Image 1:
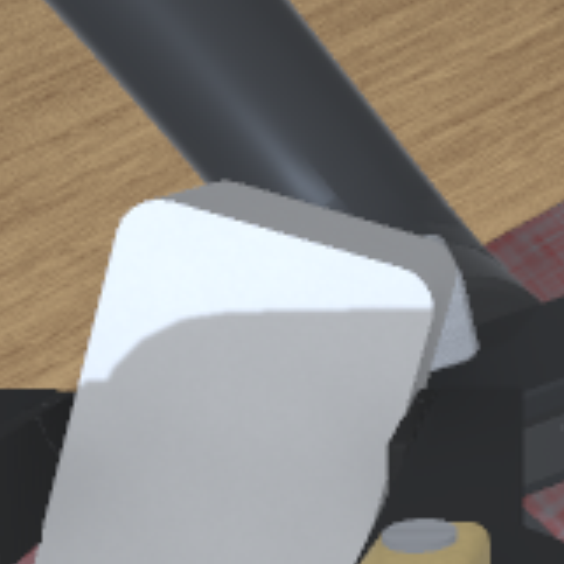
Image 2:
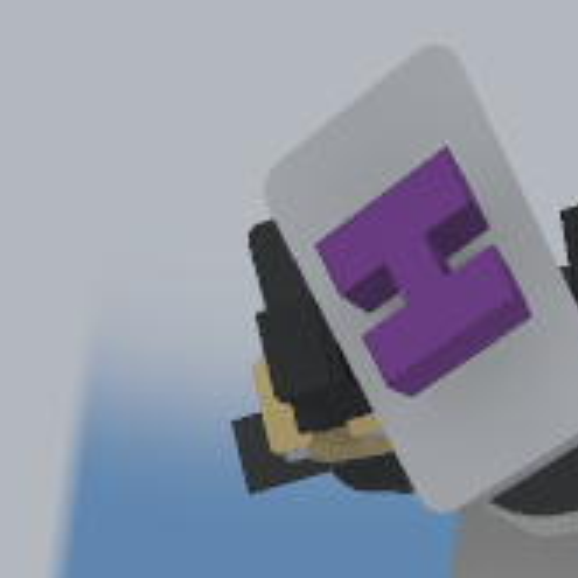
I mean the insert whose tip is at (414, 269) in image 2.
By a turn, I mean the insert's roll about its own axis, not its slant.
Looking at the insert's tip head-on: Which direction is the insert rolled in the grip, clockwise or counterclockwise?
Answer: counterclockwise
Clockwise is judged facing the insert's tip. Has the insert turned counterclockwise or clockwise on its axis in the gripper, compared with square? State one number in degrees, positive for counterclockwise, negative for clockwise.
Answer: 16
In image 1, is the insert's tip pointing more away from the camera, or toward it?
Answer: away
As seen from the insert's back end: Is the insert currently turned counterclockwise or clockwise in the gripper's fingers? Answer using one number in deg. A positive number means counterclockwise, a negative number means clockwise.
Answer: -16
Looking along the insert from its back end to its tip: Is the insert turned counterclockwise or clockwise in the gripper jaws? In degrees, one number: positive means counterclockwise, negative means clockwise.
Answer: -16
